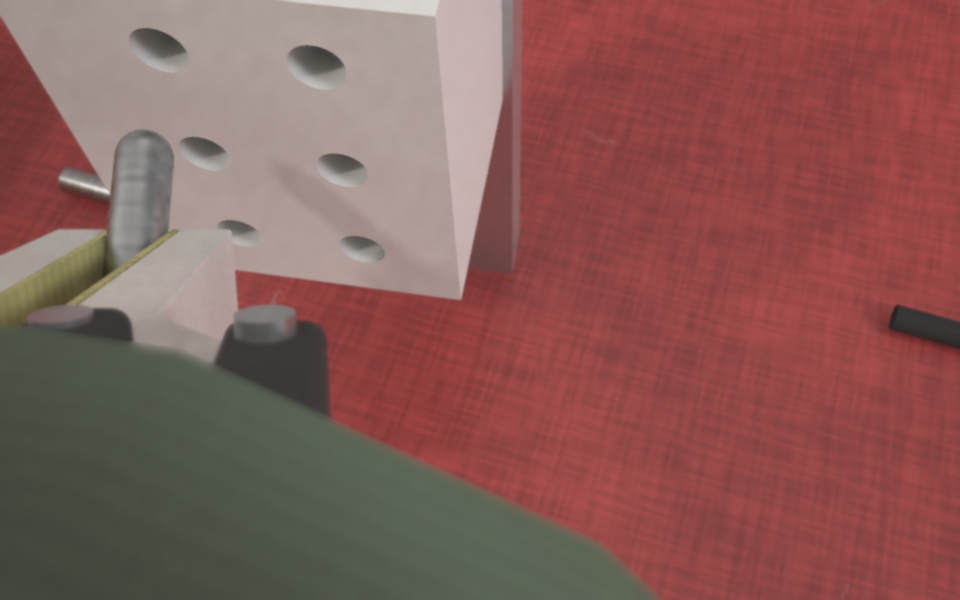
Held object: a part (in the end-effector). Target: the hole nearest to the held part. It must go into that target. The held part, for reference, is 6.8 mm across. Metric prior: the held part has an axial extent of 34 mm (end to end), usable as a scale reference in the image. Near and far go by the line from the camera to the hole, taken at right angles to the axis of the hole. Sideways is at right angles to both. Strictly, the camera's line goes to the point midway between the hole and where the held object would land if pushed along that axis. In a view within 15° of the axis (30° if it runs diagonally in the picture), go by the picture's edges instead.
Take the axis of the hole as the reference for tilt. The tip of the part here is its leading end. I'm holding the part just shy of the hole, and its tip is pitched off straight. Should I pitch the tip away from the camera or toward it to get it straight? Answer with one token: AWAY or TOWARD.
AWAY

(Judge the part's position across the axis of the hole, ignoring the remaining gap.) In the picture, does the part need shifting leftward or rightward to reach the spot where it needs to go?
It needs shifting leftward.

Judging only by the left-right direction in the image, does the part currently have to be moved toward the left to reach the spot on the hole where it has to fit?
Yes

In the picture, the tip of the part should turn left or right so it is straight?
right

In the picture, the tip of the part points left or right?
left

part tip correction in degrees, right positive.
16

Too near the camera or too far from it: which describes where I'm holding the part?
Too far from it.

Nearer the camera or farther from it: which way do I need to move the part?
Nearer the camera.

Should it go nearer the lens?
Yes
